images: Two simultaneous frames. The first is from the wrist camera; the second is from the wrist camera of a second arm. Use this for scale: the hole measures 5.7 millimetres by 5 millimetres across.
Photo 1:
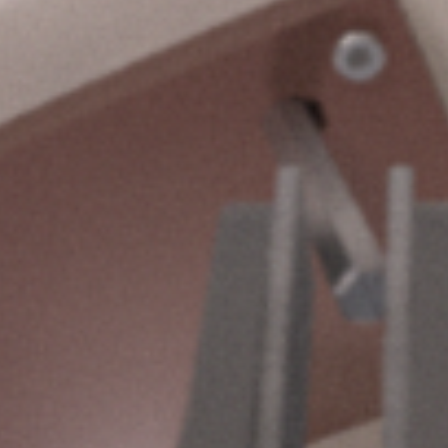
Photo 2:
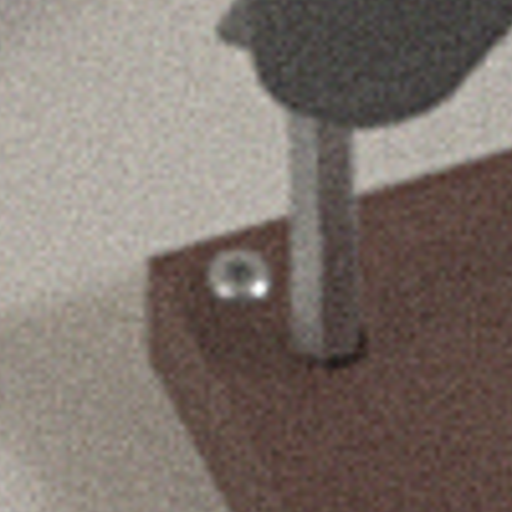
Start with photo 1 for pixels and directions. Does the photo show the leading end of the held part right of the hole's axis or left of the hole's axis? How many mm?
1.7 mm left
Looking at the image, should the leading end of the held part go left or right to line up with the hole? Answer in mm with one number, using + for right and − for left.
1.7
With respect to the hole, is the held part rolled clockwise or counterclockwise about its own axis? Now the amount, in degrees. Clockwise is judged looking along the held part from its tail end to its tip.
3 degrees clockwise
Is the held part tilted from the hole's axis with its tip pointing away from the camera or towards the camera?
Away
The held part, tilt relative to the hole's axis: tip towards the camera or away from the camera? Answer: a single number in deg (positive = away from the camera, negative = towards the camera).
3
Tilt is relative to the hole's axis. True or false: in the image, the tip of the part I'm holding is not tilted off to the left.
False
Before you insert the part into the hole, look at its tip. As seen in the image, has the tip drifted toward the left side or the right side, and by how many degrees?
The left side, 10 degrees
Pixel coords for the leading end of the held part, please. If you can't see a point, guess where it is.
[284, 121]
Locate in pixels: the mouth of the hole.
[301, 120]
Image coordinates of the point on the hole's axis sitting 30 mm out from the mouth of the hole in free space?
[302, 263]
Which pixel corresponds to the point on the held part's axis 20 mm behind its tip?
[322, 201]
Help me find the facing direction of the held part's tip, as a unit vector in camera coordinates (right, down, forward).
[-0.27, -0.49, 0.83]
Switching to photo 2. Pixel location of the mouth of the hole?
[334, 343]
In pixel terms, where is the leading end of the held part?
[326, 342]
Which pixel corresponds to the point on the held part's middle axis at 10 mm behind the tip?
[324, 228]
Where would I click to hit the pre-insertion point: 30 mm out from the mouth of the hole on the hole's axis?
[344, 41]
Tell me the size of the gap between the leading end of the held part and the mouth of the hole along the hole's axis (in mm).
1.8
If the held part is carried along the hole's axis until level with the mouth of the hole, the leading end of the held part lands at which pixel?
[326, 359]
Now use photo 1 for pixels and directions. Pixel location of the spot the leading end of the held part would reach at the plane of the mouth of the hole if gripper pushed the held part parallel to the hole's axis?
[285, 114]
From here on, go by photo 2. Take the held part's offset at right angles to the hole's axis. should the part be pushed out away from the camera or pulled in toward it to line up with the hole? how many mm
pushed out away from the camera, 1.7 mm
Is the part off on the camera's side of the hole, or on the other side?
the camera's side
